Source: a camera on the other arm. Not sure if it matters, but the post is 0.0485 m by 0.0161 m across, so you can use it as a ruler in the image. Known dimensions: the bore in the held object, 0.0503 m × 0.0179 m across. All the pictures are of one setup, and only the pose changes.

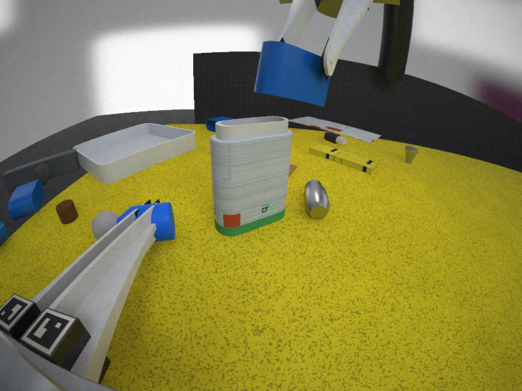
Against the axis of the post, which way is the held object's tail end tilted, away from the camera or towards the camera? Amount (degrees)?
Away, 5.8 degrees
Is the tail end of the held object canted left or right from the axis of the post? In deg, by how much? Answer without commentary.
Right, 7.5 degrees
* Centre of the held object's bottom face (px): (291,99)
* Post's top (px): (254,120)

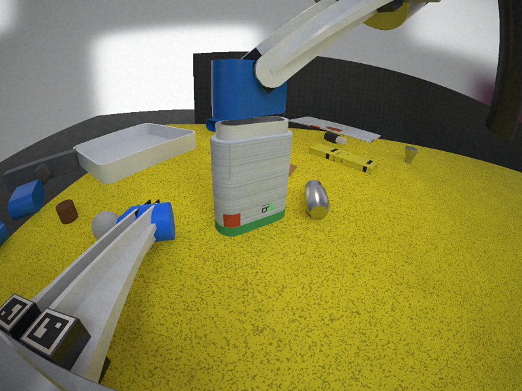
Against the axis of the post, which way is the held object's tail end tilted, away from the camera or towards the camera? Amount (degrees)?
Away, 0.3 degrees
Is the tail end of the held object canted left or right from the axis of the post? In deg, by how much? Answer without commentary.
Right, 0.2 degrees
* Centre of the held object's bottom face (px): (251,113)
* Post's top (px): (254,120)

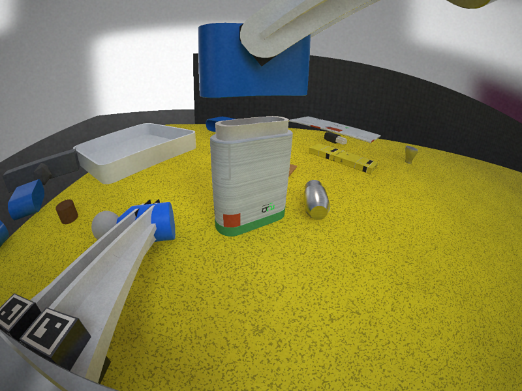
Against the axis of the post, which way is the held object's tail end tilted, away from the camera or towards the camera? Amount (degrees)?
Towards, 1.8 degrees
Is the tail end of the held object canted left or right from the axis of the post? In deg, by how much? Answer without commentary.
Left, 0.7 degrees
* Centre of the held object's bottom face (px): (255,93)
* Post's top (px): (254,120)

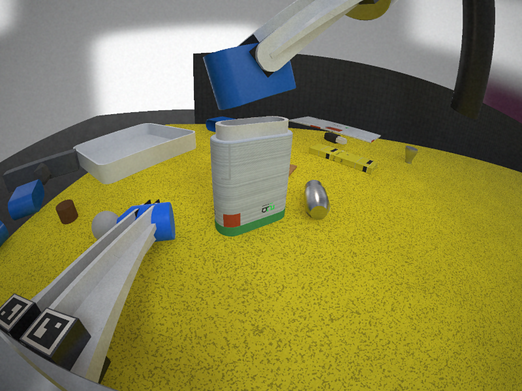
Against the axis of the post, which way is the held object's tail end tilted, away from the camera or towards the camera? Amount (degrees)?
Towards, 1.0 degrees
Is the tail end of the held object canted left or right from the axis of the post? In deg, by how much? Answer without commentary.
Left, 15.8 degrees
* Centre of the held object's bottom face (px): (259,96)
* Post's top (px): (254,120)

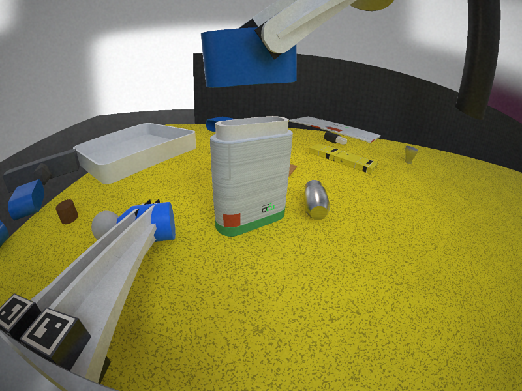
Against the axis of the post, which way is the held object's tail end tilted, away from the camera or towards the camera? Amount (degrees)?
Towards, 7.5 degrees
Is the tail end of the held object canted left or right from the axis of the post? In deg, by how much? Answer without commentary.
Left, 4.3 degrees
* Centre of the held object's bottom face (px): (251,81)
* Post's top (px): (254,120)

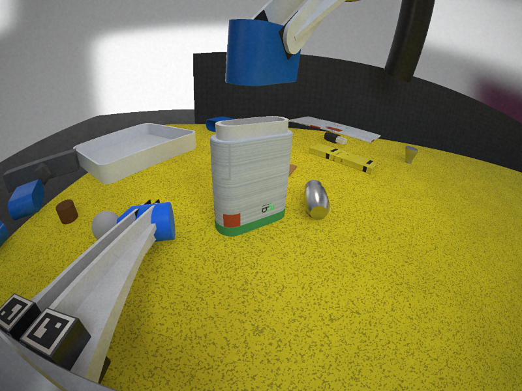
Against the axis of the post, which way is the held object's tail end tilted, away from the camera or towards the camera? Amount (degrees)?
Towards, 6.8 degrees
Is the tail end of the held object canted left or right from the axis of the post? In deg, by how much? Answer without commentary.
Right, 3.4 degrees
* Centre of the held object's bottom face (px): (264,80)
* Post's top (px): (254,120)

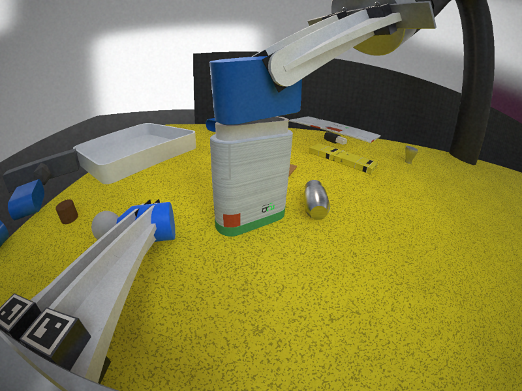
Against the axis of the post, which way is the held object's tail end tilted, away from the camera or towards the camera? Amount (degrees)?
Towards, 7.8 degrees
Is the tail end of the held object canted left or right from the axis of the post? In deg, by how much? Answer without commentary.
Left, 2.8 degrees
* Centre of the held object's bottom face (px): (259,112)
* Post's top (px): (254,120)

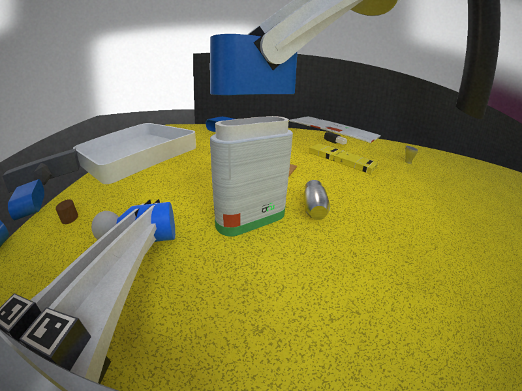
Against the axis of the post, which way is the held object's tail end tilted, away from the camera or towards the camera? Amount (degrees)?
0.0 degrees
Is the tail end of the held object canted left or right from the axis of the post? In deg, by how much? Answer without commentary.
0.0 degrees
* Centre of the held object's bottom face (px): (254,92)
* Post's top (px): (254,120)
